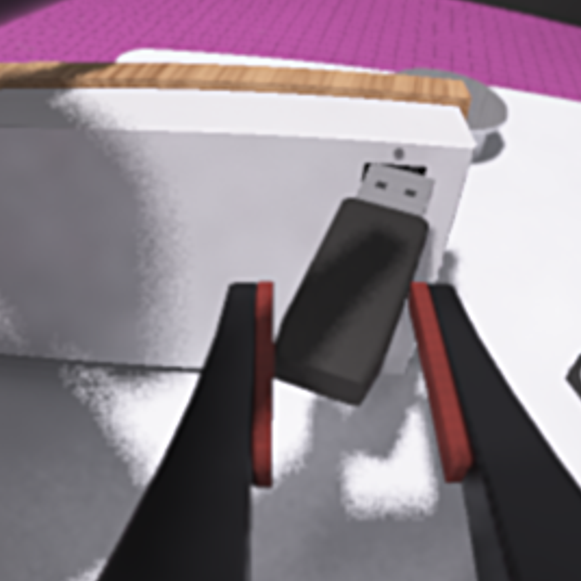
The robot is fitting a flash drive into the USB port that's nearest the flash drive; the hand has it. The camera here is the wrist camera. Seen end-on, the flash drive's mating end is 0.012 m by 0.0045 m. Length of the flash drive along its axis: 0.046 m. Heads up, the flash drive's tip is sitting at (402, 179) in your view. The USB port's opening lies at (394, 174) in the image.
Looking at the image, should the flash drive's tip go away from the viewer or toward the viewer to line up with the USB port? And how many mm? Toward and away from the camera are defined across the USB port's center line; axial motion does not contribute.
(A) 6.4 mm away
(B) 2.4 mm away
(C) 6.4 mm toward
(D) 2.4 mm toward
B
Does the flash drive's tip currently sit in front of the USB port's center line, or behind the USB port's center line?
in front
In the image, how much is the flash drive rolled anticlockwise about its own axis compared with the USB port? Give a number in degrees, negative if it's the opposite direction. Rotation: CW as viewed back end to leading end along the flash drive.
+2
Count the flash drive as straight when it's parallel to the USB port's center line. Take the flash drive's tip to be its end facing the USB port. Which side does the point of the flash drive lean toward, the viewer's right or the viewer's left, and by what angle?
The viewer's right, 23°
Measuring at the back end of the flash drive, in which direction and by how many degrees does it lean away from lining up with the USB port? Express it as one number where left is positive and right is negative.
+23°
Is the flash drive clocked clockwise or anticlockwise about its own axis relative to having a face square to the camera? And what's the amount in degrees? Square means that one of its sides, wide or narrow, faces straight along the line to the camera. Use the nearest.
anticlockwise, 10°
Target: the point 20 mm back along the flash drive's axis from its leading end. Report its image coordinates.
(371, 254)
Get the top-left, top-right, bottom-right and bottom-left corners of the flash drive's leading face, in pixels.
(371, 161), (435, 178), (431, 197), (369, 180)
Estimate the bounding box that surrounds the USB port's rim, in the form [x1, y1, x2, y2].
[360, 162, 427, 186]
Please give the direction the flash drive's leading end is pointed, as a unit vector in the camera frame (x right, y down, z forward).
[0.38, -0.67, 0.64]
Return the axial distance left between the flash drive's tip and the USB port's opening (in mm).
5.3 mm
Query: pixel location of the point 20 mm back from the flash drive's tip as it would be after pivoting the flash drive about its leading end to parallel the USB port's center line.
(420, 252)
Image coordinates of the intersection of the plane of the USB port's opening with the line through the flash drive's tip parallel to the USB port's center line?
(397, 163)
